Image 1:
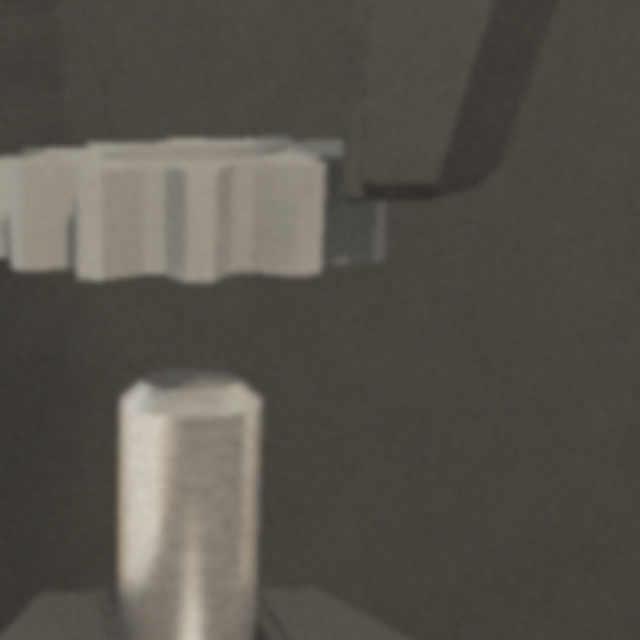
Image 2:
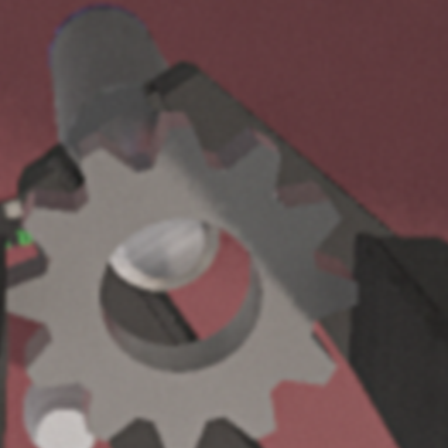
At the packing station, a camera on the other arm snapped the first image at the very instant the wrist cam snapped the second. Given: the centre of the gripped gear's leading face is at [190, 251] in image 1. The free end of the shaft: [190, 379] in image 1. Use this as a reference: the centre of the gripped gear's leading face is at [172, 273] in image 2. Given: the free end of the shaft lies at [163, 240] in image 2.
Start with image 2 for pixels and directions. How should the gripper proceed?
It's lined up and straight, so slide it straight on.

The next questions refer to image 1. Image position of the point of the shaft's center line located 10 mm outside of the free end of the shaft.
[192, 266]

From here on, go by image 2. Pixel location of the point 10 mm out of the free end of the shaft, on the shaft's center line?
[171, 265]

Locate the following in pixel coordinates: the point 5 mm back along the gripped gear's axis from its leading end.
[177, 287]

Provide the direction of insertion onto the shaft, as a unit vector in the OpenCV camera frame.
[0.08, -0.26, 0.96]

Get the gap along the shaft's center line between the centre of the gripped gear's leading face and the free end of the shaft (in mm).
11.4

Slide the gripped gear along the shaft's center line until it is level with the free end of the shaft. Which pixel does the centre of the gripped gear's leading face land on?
[162, 244]

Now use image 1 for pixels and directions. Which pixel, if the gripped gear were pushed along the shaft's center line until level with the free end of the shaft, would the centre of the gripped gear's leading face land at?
[188, 380]
